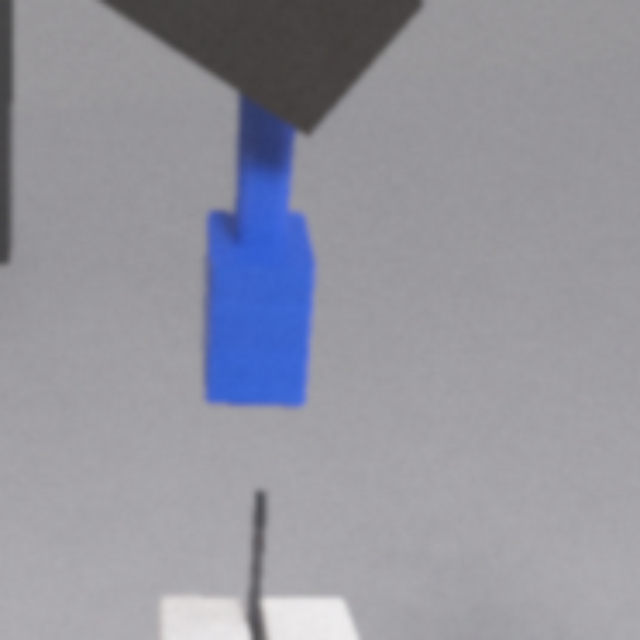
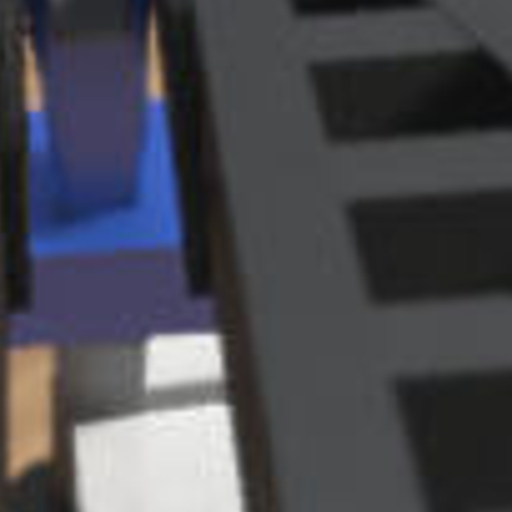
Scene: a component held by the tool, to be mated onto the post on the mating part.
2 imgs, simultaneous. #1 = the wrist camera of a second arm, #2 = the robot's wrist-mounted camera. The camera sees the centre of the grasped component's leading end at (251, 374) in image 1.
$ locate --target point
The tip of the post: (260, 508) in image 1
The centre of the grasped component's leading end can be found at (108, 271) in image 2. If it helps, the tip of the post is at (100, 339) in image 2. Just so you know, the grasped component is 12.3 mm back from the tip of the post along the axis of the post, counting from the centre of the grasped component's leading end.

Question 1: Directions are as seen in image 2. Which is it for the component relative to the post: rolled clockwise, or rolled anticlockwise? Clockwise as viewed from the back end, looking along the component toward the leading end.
Anticlockwise
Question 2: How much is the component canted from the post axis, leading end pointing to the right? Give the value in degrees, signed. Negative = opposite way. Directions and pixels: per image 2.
3
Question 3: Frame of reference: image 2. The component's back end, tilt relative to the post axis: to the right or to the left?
Left
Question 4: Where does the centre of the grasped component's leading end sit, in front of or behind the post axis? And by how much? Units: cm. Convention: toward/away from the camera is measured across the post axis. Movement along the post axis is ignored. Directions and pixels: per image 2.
In front, 0.1 cm
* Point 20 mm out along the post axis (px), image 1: (275, 286)
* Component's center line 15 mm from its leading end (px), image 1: (262, 191)
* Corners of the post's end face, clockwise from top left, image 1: (255, 490), (266, 491), (266, 526), (254, 526)
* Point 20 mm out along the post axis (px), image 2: (111, 181)
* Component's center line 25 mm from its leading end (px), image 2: (91, 42)
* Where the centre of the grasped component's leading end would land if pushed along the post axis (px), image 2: (101, 364)
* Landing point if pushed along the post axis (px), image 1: (243, 507)
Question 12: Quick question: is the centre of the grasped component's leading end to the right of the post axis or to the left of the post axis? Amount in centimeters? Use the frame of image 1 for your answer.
Left, 0.1 cm
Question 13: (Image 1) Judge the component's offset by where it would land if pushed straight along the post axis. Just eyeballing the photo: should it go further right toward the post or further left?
It should go further right.
